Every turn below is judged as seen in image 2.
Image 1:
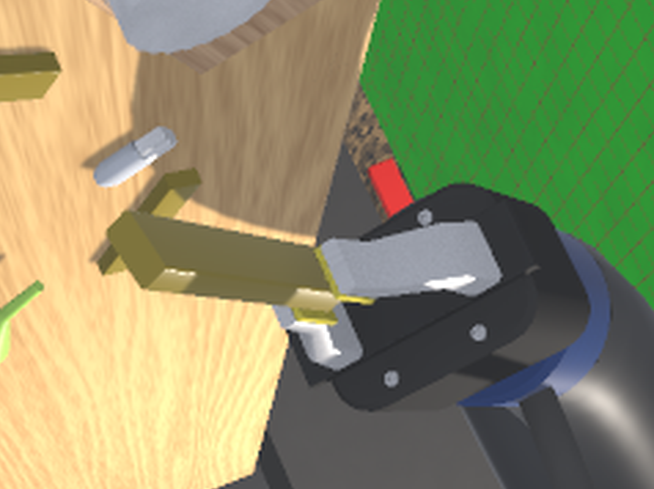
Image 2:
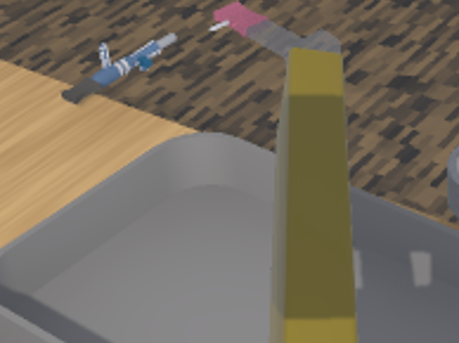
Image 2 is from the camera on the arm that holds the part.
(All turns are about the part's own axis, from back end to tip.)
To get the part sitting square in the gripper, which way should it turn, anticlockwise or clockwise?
anticlockwise
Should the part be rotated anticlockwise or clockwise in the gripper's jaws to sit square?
anticlockwise
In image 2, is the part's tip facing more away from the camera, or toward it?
away
